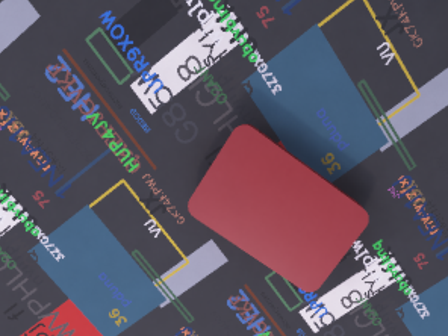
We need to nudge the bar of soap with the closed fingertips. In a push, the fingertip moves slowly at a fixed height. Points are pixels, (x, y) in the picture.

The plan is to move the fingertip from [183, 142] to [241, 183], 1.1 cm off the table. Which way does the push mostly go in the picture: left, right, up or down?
right

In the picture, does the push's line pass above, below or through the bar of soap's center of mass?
Through it

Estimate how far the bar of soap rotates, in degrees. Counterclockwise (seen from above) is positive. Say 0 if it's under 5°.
0
